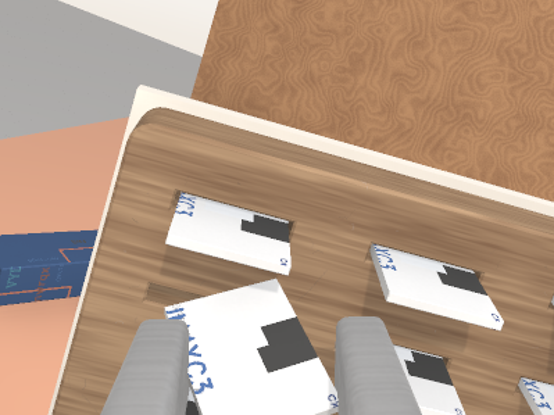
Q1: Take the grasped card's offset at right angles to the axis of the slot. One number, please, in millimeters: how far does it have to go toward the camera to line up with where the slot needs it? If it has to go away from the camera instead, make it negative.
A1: -7.7 mm

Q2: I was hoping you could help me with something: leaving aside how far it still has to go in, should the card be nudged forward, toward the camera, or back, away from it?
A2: back

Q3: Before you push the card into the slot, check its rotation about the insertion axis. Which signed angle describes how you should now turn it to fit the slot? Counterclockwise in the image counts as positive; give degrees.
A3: -16°

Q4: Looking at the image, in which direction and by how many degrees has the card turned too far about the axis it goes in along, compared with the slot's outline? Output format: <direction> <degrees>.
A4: counterclockwise 16

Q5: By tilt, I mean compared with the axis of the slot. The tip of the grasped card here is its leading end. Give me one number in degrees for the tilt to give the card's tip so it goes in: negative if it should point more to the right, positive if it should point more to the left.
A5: -24°

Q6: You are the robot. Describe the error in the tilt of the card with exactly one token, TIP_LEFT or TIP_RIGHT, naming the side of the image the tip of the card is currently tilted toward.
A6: TIP_LEFT

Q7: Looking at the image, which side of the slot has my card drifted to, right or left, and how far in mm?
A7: Right, 3.1 mm

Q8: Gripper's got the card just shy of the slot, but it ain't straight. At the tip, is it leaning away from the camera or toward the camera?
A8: Toward
